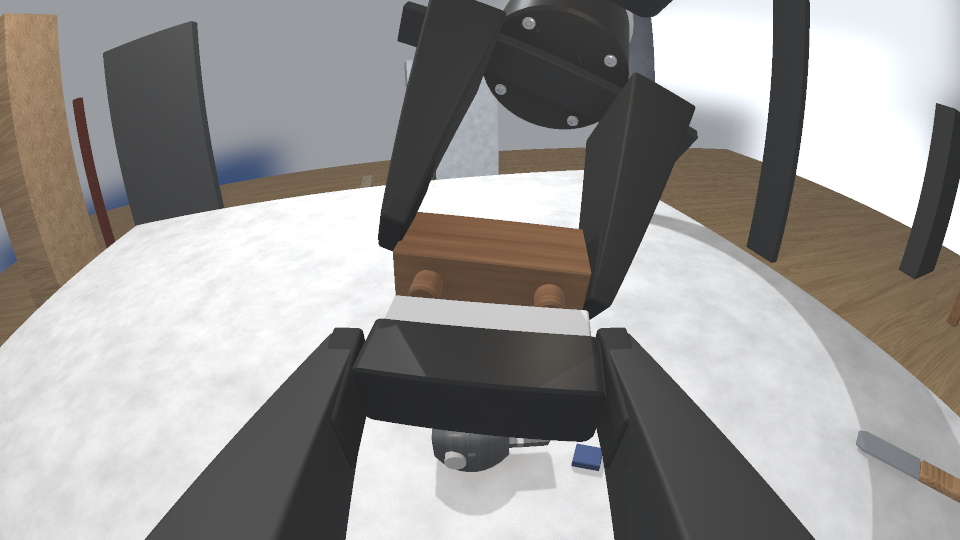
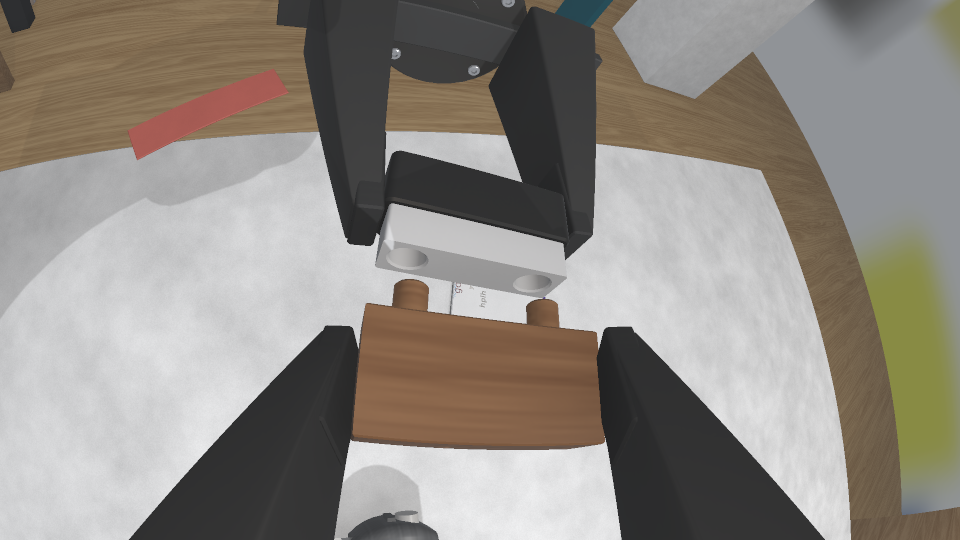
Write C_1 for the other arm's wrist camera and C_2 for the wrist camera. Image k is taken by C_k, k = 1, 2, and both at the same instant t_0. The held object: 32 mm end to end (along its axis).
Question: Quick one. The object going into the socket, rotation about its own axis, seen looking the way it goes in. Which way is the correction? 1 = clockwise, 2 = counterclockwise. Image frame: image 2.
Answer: 1
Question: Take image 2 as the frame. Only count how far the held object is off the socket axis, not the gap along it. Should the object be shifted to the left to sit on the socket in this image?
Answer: Yes
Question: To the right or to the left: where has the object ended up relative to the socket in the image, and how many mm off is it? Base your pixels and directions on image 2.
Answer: To the right, 2 mm
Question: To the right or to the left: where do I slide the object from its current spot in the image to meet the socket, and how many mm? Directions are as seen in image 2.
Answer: To the left, 2 mm
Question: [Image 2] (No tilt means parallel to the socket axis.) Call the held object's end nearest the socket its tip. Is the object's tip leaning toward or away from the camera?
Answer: It's leaning toward the camera.
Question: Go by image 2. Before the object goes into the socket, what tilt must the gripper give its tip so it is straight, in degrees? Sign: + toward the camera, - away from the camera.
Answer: -2°
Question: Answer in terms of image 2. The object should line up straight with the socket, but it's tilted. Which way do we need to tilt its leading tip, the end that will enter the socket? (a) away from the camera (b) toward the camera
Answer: a
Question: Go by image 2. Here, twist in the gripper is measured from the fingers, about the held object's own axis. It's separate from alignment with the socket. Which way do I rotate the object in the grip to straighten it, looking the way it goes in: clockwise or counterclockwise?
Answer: counterclockwise
